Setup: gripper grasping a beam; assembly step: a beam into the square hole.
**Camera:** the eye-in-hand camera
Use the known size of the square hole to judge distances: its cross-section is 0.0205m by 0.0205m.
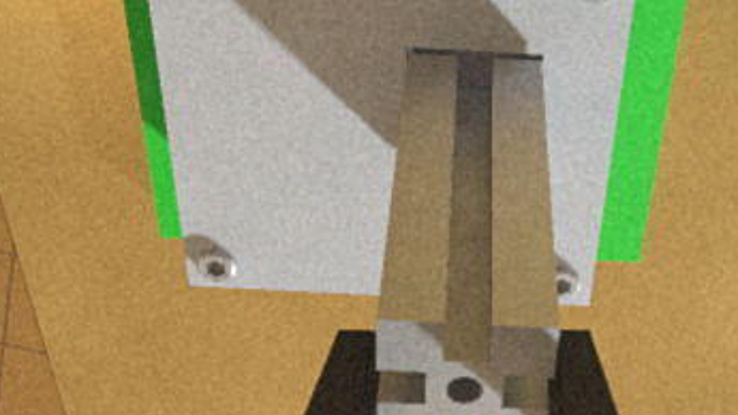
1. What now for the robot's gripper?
It's lined up and straight, so slide it straight in.

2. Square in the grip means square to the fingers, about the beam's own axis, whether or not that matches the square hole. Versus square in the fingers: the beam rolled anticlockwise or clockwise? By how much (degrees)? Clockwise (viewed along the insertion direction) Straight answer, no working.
Clockwise, 3°

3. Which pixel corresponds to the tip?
(471, 116)

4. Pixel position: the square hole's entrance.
(471, 111)

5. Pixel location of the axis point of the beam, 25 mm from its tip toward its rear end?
(469, 208)

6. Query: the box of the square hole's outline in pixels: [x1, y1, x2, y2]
[405, 46, 543, 170]

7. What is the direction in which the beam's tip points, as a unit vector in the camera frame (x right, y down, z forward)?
[0.00, -0.65, 0.76]

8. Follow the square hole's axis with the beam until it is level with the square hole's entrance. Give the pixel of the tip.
(472, 111)
